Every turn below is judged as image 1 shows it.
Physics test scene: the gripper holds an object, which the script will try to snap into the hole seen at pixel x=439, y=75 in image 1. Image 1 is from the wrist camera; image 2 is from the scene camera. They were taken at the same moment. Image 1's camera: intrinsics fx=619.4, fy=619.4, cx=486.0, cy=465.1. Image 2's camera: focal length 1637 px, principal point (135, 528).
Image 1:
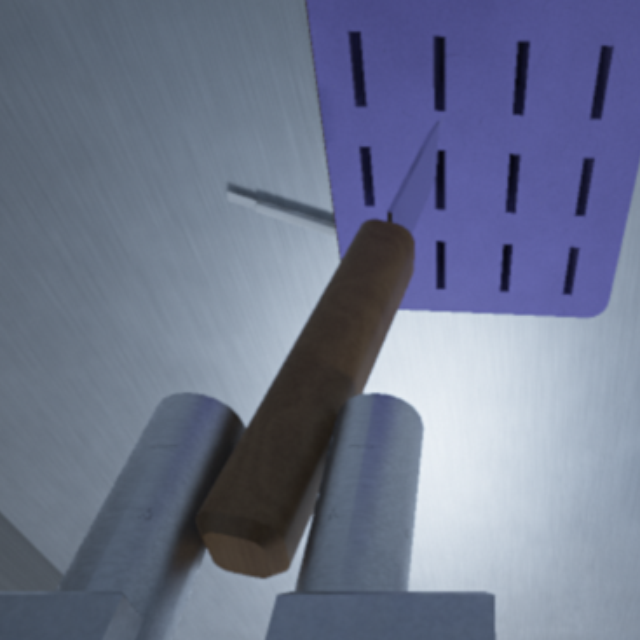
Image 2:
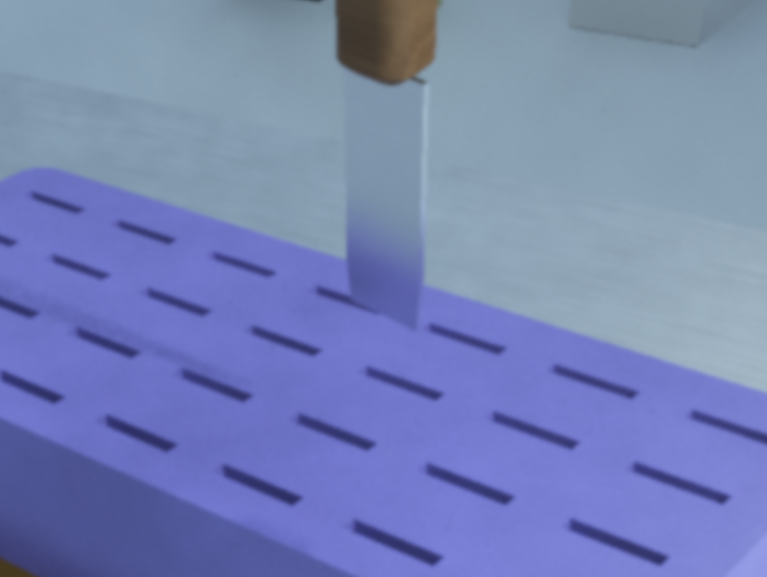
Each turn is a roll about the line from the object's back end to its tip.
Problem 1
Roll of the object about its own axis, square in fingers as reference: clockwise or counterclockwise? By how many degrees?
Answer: Clockwise, 8 degrees
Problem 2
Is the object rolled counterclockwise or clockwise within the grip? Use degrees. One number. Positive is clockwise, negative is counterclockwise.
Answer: 8
